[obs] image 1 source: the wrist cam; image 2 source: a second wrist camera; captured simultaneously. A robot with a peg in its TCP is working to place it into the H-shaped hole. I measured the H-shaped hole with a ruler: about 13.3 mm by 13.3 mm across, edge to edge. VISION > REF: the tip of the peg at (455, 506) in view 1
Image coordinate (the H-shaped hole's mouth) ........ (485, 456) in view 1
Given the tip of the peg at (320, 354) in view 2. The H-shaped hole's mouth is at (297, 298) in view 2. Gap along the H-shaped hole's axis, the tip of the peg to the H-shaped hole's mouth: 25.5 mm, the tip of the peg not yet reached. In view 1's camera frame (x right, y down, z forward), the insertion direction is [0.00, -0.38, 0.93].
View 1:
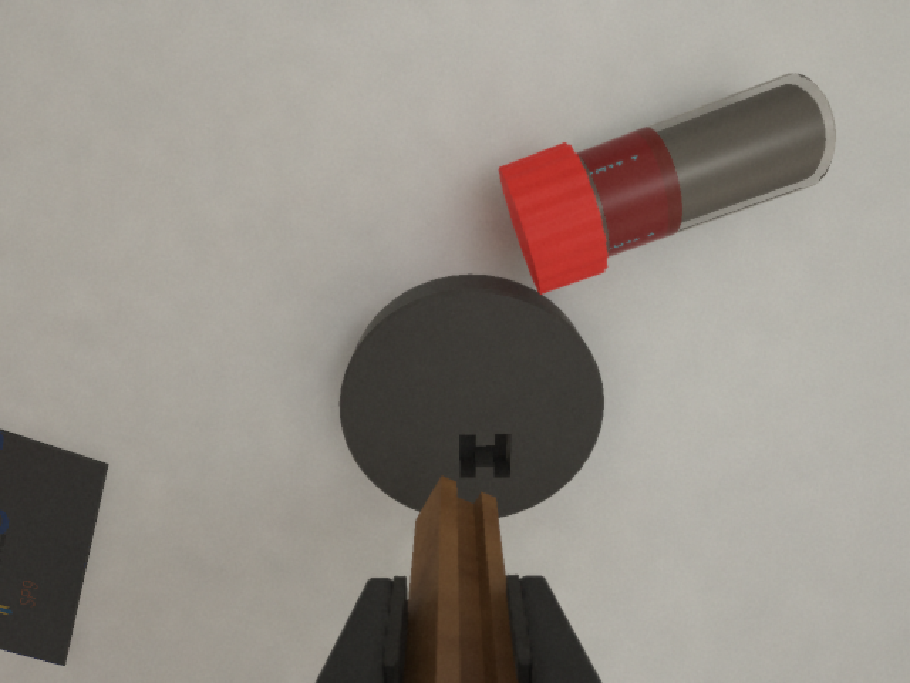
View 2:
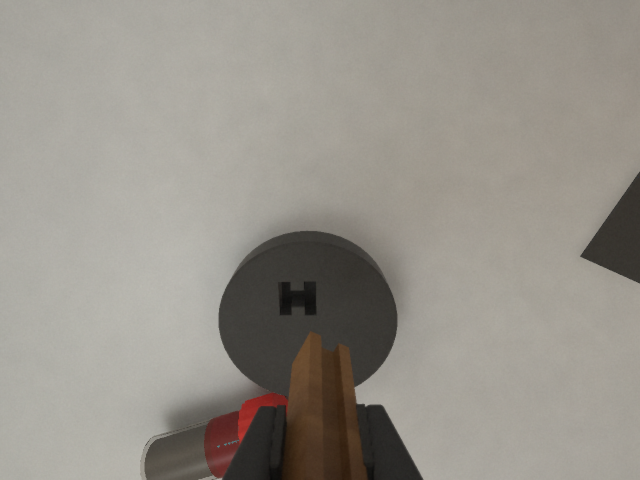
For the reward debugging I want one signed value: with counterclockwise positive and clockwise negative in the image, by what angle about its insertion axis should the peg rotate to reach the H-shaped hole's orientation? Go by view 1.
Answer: 27°

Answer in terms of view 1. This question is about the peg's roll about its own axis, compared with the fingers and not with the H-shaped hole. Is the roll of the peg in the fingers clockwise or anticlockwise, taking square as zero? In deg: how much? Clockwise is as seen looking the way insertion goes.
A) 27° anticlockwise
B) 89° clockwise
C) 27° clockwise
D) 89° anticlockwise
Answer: C
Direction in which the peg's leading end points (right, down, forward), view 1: [0.00, -0.38, 0.93]
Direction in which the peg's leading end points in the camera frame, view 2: [0.00, -0.31, 0.95]
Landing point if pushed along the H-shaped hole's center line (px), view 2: (319, 311)
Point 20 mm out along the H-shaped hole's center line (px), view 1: (490, 508)

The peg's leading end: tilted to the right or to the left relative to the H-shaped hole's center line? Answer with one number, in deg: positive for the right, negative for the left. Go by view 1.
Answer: 0
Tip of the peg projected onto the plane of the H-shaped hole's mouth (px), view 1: (454, 439)

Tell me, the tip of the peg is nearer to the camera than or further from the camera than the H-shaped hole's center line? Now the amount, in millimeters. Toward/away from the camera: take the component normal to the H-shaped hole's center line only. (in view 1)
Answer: Nearer, 5.7 mm
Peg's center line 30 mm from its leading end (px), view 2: (321, 438)
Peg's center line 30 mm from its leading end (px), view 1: (457, 636)
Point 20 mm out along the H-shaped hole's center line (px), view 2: (294, 329)

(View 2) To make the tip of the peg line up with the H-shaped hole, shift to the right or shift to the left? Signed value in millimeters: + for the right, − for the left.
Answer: -8.2

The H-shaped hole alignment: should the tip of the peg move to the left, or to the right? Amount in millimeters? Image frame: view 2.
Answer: Left, 8.2 mm
